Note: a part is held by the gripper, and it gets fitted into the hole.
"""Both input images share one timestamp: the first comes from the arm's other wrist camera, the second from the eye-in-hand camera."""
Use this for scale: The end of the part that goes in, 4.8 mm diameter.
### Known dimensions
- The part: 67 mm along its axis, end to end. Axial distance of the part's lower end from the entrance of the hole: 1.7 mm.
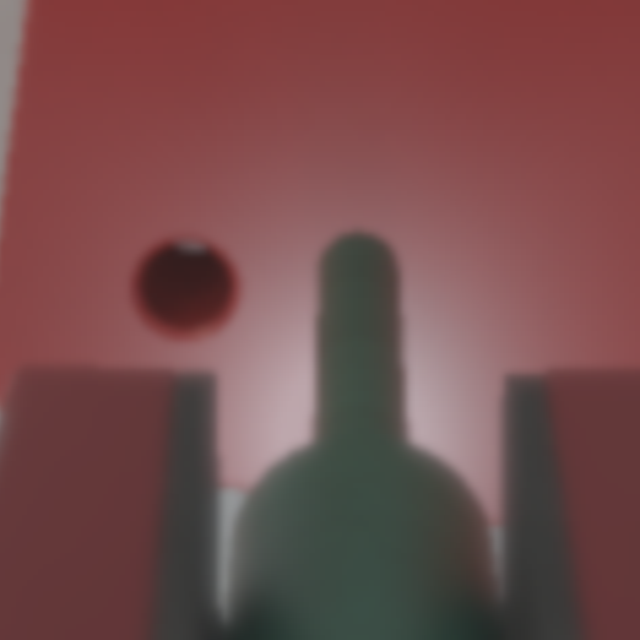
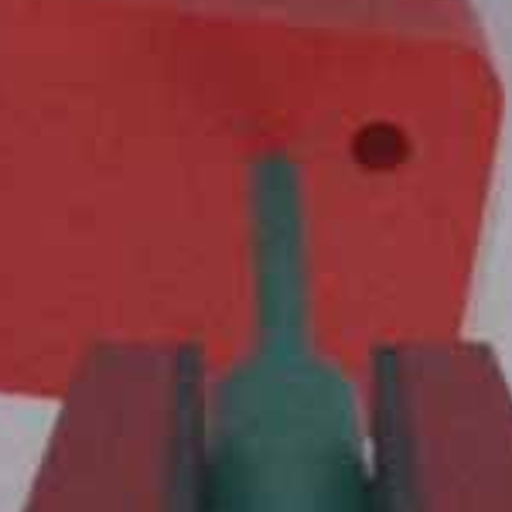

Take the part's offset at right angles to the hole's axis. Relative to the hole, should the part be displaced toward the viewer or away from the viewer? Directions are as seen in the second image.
Toward the viewer

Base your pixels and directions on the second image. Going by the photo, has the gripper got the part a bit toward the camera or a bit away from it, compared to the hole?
A bit away from the camera, 1.0 mm.

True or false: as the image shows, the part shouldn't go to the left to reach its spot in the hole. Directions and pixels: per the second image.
True

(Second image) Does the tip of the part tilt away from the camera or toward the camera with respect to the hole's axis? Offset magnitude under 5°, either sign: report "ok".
ok

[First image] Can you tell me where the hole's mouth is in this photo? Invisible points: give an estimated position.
(185, 289)

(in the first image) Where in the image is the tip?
(358, 271)

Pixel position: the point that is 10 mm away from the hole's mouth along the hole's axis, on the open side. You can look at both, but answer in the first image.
(177, 355)

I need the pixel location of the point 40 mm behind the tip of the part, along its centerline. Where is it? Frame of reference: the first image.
(362, 577)

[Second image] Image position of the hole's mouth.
(379, 149)

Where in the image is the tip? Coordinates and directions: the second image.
(275, 173)

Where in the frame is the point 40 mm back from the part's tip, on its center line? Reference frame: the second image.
(284, 429)

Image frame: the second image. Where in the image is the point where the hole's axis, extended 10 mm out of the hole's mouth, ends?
(386, 198)

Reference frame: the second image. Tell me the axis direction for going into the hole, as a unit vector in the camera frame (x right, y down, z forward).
[0.04, -0.32, 0.95]

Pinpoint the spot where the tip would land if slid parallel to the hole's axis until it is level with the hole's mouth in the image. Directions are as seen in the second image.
(275, 165)

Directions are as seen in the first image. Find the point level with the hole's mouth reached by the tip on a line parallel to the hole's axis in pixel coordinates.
(358, 261)
